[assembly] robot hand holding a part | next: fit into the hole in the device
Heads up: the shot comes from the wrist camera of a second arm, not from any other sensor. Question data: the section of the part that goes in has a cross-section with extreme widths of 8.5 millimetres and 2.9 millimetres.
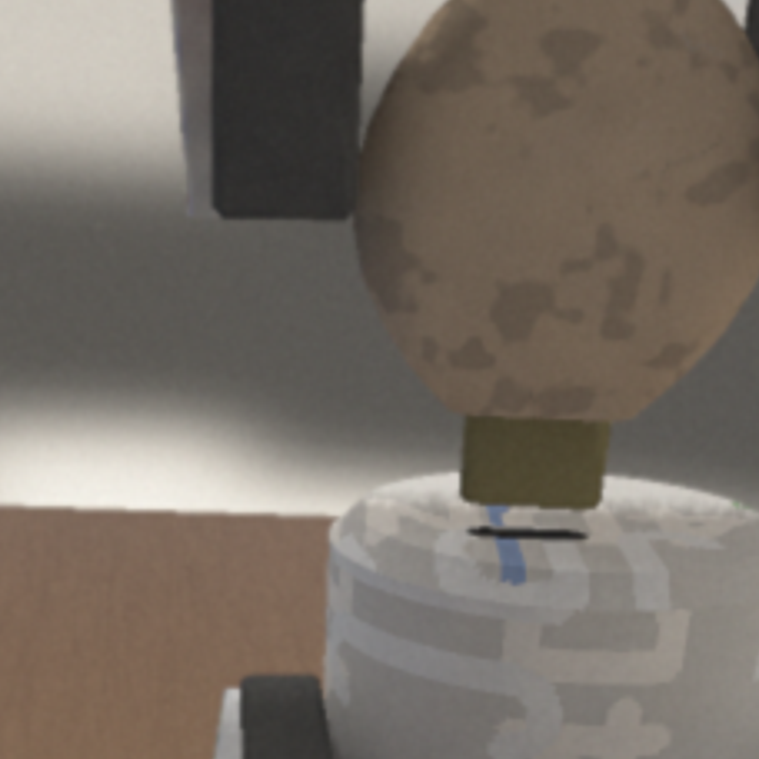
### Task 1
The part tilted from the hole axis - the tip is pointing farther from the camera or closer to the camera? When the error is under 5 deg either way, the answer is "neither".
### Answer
neither
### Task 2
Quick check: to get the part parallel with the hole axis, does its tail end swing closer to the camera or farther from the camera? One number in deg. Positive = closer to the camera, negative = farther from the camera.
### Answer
-1
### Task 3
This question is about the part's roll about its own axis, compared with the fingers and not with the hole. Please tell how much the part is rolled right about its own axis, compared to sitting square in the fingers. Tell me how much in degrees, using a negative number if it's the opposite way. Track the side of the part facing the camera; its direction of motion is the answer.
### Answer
-6
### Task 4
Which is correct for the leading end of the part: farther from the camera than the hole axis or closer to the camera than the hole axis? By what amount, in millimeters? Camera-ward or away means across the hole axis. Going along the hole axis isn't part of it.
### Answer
16.9 mm closer
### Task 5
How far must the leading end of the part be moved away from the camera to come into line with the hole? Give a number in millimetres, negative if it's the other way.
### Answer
16.9
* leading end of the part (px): [528, 502]
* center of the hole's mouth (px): [527, 533]
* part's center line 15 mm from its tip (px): [556, 235]
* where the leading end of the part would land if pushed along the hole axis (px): [519, 600]
